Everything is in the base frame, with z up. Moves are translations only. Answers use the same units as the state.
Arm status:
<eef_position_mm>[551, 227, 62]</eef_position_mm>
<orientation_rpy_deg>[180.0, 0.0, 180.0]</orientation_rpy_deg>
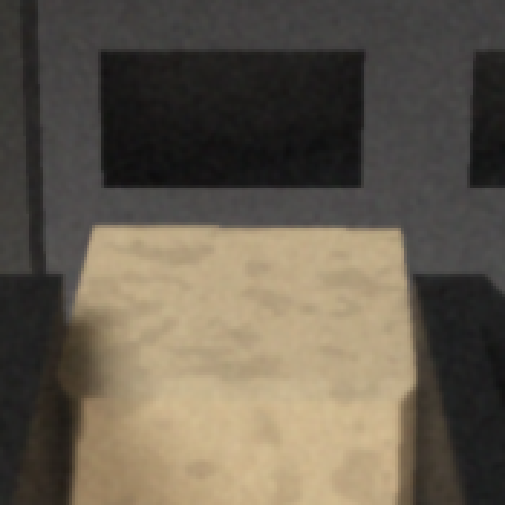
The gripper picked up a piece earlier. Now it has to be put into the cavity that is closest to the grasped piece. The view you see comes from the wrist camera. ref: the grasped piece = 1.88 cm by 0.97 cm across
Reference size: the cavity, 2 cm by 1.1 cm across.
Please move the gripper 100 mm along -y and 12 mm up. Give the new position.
[551, 127, 74]
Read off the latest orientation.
[180.0, 0.0, 180.0]
